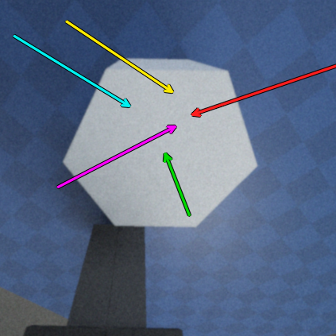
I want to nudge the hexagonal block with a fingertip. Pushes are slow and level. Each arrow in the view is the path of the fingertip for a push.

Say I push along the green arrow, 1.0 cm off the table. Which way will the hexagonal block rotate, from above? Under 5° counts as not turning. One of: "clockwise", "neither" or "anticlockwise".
neither
